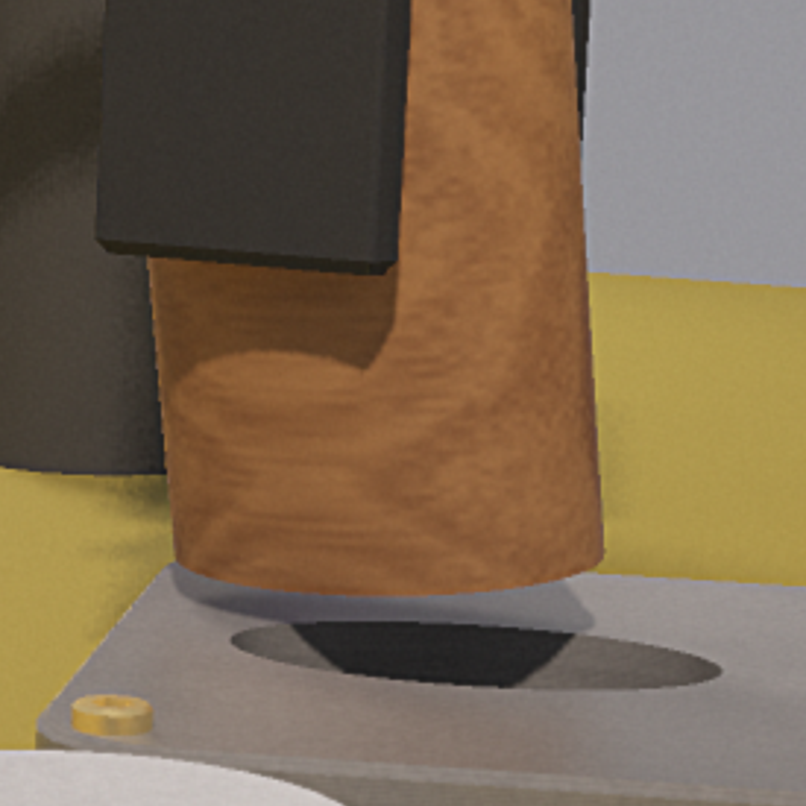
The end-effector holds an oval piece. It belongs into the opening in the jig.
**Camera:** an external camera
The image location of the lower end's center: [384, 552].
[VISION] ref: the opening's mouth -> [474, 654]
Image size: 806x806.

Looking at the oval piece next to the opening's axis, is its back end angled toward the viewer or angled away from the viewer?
Toward
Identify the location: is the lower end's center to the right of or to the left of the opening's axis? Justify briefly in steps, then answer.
Lower end at [384, 552], opening at [474, 654]
Gap along the axis ≈ 4.9 mm
Pushed straight in, it lands at [381, 614]
Its miss has a component of 95.4 px to the left
Scale that way ≈ 13.28 px/mm
Offset = 95.4 / 13.28 = 7.2 mm
Answer: Left
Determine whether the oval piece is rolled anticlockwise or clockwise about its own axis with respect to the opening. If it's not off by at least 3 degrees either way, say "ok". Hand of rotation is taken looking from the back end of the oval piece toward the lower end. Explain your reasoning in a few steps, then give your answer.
Across its lower end, its midline runs from [192, 539] to [592, 566]
Matched to the opening, that would run from [159, 565] to [612, 540]
So it's rolled about 25° clockwise
Answer: Clockwise
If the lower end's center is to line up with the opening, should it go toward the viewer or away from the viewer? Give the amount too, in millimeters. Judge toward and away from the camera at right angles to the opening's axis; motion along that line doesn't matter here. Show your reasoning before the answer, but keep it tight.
Lower end at [384, 552], opening at [474, 654]
Gap along the axis ≈ 4.9 mm
Pushed straight in, it lands at [381, 614]
Its miss has a component of 33.5 px away from the viewer
Scale that way ≈ 2.41 px/mm
Offset = 33.5 / 2.41 = 13.9 mm
Answer: 13.9 mm toward
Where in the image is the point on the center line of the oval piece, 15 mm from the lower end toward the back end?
[370, 363]
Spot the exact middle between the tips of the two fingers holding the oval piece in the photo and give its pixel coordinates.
[344, 258]
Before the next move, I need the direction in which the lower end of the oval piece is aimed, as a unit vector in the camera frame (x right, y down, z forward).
[0.08, 0.98, 0.19]
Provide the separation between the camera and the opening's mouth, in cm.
21.4 cm
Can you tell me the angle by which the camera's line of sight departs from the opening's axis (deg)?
79
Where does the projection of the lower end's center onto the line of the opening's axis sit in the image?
[478, 587]
